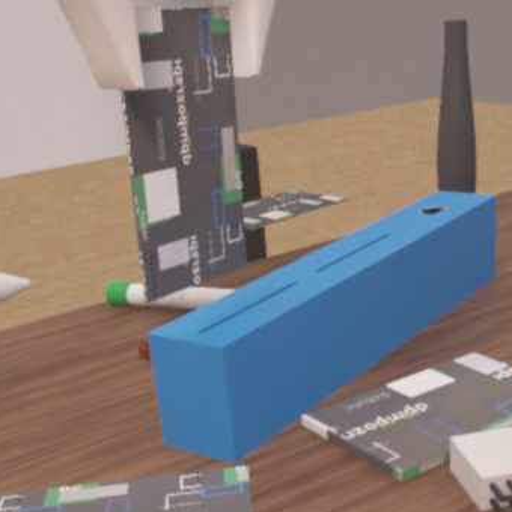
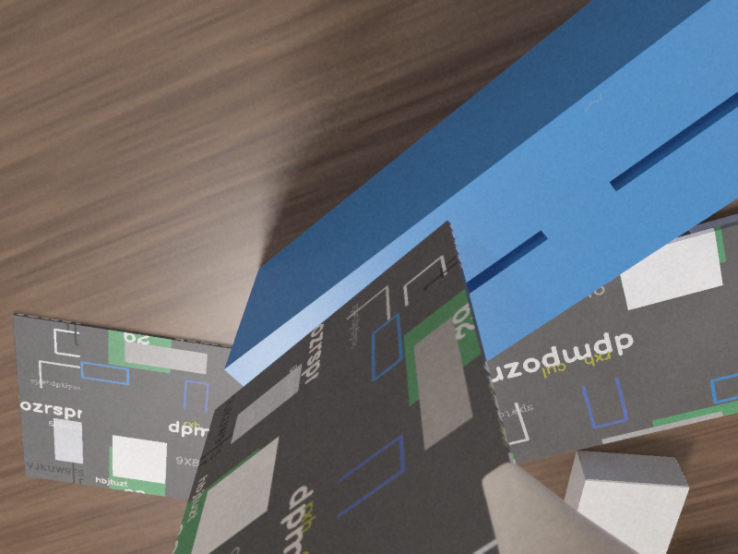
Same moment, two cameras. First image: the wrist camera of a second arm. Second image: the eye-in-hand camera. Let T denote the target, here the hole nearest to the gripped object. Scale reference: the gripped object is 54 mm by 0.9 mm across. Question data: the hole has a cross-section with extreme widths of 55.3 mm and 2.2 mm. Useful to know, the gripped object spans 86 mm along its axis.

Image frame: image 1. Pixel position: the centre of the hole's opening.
[251, 306]

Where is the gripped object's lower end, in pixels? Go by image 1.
[199, 283]

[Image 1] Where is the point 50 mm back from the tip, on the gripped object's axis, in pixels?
[185, 129]

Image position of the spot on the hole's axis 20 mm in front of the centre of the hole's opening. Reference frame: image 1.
[245, 248]

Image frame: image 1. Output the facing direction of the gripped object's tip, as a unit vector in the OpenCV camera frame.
[0.03, 0.93, 0.37]

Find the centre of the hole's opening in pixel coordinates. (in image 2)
[417, 323]

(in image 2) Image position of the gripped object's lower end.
[325, 322]

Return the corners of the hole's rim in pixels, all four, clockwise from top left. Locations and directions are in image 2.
[304, 396], [539, 230], [547, 239], [312, 403]

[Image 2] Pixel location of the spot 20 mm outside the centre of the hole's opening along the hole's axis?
[420, 391]

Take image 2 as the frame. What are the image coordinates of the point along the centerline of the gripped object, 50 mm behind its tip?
[303, 550]

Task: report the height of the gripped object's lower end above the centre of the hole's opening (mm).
8.8 mm

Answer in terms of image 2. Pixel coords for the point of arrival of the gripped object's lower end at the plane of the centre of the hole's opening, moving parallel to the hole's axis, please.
[330, 295]

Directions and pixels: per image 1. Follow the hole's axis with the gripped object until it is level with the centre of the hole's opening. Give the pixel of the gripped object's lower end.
[202, 308]

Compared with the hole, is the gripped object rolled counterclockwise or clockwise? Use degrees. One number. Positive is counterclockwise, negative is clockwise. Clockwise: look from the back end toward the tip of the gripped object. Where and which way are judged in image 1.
1

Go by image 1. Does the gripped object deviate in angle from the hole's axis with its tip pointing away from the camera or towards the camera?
Towards

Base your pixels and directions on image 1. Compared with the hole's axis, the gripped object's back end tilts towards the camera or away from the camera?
Away

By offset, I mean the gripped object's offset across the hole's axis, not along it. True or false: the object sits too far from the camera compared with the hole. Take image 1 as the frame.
True

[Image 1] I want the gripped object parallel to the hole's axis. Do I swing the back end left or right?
Left

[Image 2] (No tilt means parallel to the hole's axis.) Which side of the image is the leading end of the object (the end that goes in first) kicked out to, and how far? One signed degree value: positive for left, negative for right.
2°

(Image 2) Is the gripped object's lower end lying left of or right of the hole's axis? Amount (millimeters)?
Left, 16.1 mm

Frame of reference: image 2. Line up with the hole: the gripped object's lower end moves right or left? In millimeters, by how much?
Right, 16.1 mm
